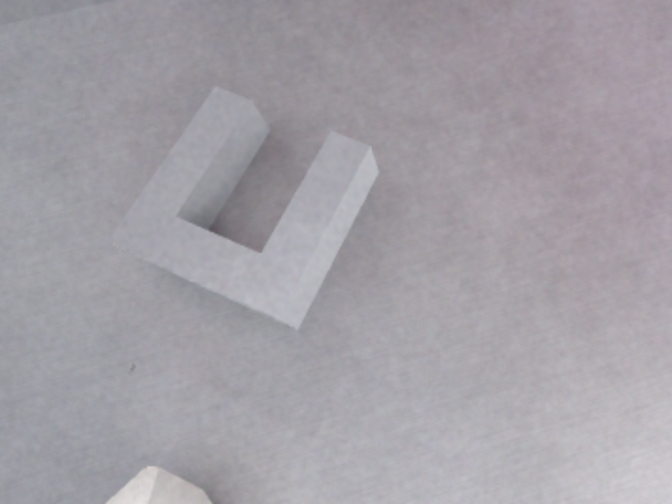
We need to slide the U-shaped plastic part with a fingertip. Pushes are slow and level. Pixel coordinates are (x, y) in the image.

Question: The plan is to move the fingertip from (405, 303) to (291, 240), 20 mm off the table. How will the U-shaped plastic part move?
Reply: It slides along with almost no turn.
